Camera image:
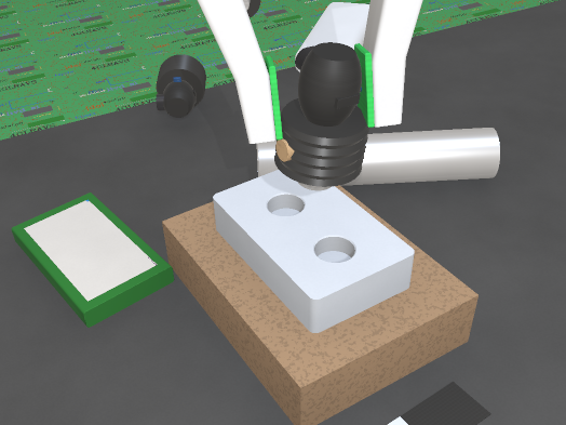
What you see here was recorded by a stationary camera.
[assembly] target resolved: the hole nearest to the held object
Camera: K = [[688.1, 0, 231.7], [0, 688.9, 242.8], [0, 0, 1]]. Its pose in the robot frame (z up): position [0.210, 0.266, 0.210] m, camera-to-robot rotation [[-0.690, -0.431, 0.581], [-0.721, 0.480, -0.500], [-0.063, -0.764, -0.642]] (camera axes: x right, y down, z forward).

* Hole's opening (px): [334, 248]
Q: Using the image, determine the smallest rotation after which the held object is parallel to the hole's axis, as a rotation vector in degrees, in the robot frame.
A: [-5, 4, 0]
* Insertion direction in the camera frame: [0.06, 0.76, 0.64]
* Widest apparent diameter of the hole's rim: 41 px
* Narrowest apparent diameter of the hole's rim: 26 px
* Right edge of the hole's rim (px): [355, 249]
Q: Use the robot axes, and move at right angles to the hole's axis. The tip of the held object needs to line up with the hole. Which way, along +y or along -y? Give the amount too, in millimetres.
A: 3.9 mm -y
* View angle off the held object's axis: 56°
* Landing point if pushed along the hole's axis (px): [314, 245]
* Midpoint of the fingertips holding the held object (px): [321, 126]
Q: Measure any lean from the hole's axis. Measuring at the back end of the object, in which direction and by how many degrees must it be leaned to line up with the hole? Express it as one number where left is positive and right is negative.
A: +6°
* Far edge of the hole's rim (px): [334, 235]
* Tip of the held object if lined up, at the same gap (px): [337, 182]
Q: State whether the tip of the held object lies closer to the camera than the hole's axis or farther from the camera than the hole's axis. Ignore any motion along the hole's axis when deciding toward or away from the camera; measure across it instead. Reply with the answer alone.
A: Farther
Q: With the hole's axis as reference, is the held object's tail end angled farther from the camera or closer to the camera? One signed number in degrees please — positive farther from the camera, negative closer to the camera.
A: 1
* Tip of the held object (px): [315, 179]
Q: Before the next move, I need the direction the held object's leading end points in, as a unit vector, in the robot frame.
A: [0.08, 0.08, -0.99]
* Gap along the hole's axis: 30.5 mm
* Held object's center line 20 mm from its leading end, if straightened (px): [316, 130]
